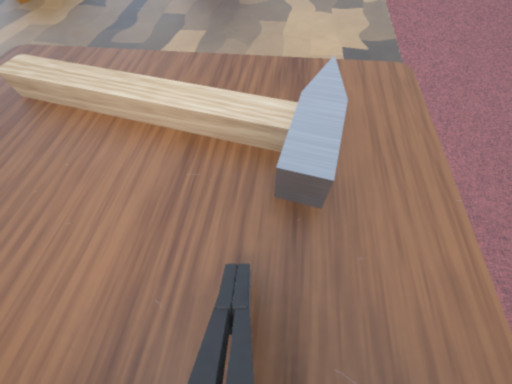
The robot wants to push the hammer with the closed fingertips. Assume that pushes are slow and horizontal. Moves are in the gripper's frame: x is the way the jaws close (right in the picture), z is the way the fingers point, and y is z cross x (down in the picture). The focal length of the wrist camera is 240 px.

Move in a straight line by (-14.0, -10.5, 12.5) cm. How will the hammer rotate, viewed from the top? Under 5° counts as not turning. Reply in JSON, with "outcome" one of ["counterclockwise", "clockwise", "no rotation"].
{"outcome": "clockwise"}
